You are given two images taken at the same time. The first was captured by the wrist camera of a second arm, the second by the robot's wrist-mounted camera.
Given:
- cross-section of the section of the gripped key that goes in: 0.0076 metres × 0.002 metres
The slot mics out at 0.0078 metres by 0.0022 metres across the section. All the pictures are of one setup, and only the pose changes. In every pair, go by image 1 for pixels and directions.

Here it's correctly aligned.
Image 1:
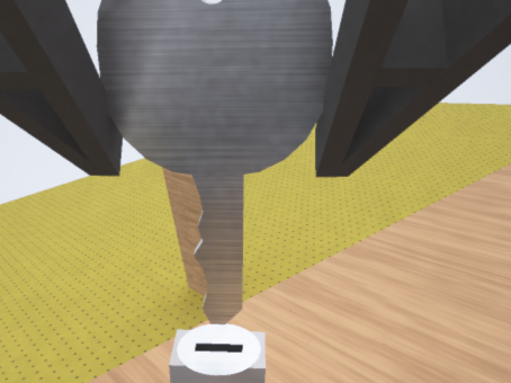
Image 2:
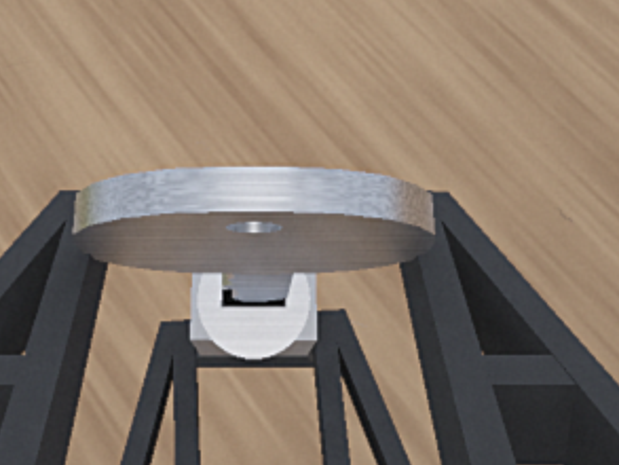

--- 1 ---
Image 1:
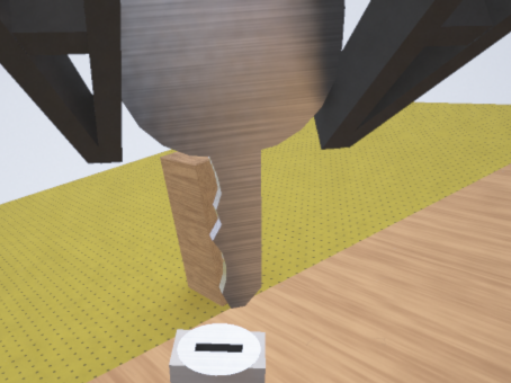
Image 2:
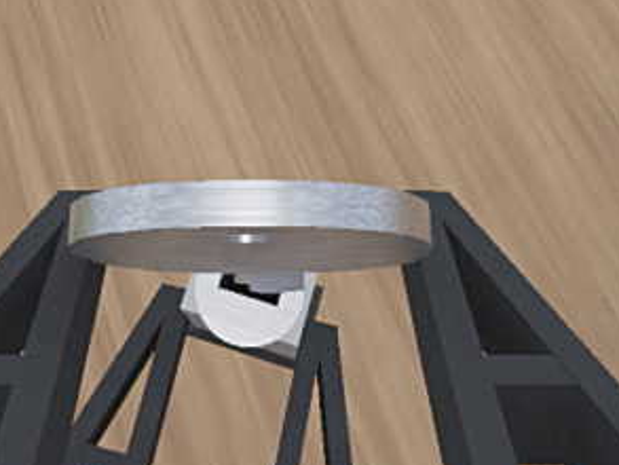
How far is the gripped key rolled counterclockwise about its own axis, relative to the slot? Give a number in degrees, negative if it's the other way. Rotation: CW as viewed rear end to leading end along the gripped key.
17
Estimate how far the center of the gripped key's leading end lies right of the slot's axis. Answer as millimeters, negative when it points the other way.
3
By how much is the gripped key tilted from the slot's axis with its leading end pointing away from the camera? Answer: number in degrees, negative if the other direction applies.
2
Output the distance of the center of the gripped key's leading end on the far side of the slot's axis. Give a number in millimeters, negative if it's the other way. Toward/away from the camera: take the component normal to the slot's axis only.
0
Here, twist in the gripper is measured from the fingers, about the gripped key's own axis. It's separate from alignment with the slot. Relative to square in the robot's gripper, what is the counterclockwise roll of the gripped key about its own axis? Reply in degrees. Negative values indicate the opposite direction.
0
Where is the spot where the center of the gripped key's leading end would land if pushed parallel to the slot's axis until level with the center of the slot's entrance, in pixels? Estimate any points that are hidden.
x=236, y=347

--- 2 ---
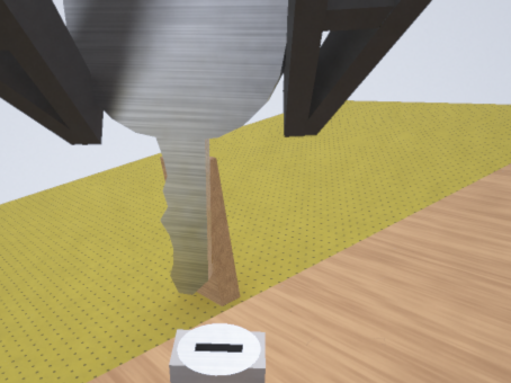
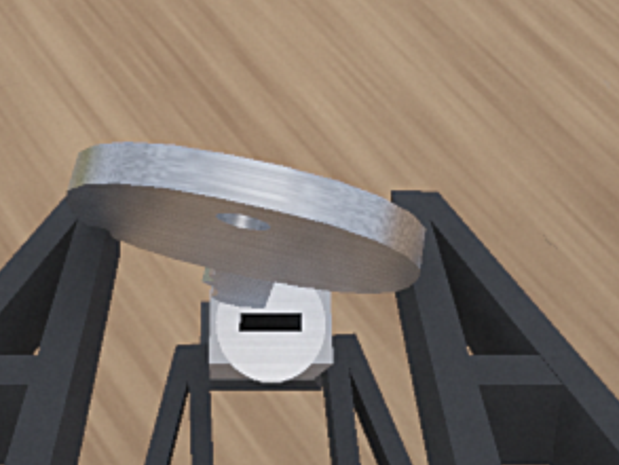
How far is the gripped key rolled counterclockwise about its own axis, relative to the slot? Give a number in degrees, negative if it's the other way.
-12
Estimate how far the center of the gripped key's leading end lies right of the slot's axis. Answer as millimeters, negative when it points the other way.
-5
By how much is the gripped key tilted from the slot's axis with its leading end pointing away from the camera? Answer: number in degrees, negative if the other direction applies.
0
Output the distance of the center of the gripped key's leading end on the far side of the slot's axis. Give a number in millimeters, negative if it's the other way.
2
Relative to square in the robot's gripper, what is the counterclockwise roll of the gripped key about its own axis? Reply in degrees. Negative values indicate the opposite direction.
-12
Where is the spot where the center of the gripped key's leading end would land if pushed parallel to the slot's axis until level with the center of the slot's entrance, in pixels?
x=190, y=340

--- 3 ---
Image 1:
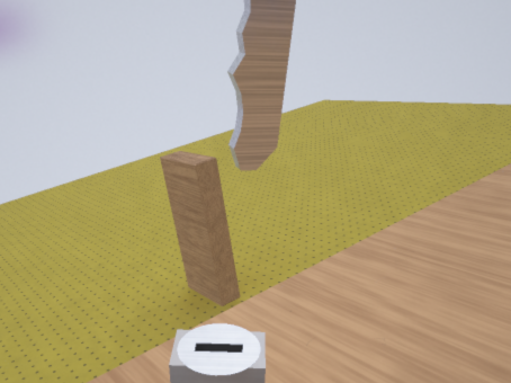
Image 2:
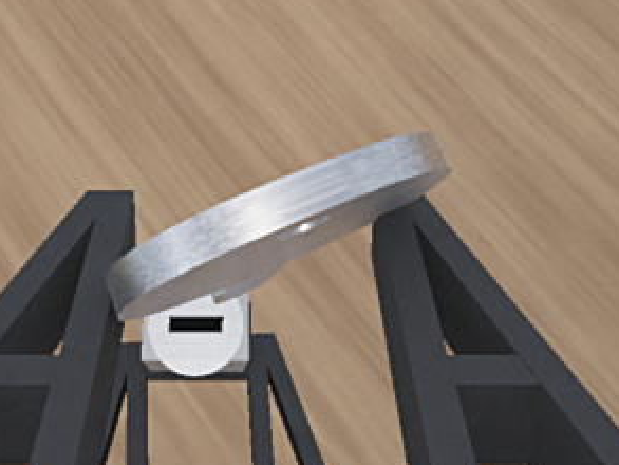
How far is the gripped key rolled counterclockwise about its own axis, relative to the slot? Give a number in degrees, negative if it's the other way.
23
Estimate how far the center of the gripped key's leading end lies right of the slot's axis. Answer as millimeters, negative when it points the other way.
4
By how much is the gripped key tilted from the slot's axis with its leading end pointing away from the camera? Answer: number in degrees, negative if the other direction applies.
0
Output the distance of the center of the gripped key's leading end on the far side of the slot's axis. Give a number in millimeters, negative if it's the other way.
1
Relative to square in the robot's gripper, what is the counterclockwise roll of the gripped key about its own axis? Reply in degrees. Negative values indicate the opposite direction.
23
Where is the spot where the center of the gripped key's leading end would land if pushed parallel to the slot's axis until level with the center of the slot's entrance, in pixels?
x=243, y=345

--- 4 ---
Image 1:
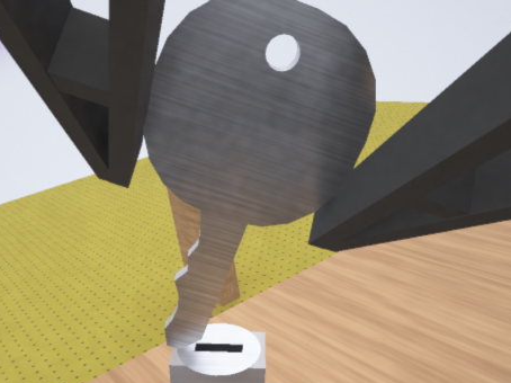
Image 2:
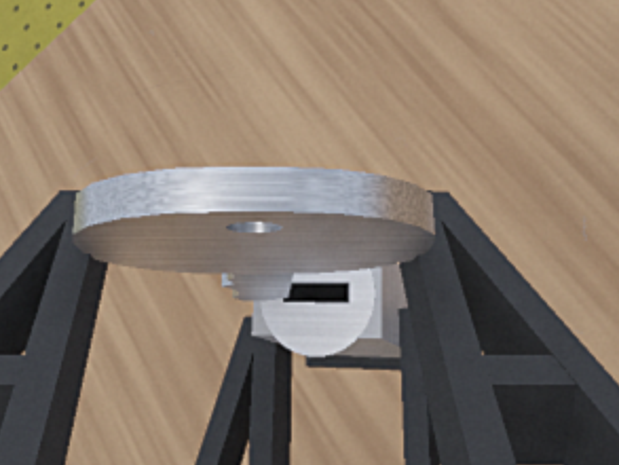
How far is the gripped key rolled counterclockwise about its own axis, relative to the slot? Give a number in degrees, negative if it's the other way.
3
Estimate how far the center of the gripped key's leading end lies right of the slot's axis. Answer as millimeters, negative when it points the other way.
-7
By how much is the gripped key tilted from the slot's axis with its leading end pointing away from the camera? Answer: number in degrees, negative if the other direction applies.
2
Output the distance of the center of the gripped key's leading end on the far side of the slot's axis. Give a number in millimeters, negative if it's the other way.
1
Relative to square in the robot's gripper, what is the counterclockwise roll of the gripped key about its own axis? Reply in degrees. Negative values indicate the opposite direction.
0
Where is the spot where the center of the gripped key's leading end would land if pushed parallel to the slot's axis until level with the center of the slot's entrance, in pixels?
x=174, y=347

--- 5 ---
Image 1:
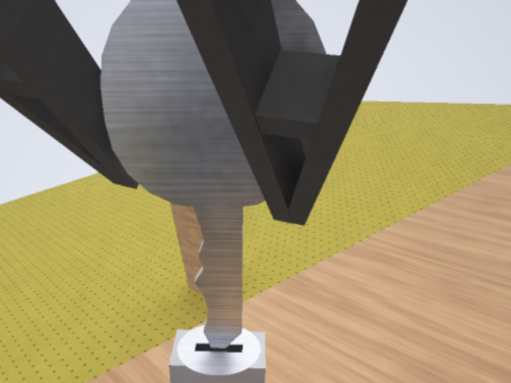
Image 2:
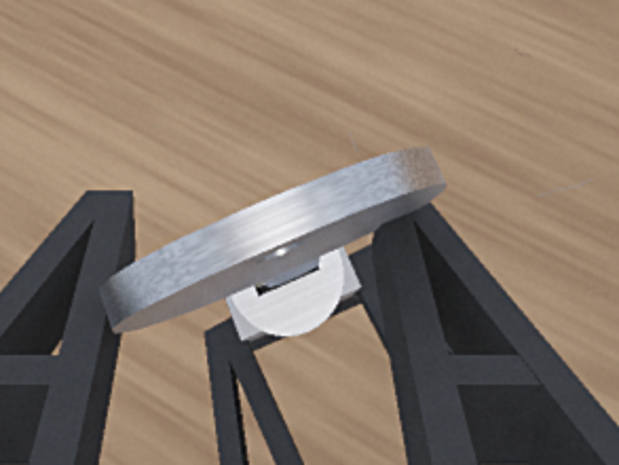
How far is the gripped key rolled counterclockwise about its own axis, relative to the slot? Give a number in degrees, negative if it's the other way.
0
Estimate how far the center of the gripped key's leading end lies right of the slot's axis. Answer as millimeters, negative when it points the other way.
0
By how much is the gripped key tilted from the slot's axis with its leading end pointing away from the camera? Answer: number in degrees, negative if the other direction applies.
0
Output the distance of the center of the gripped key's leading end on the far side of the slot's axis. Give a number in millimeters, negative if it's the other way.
0
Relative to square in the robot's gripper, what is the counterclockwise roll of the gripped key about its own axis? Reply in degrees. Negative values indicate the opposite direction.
23
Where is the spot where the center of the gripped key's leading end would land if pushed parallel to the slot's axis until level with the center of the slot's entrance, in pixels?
x=218, y=347
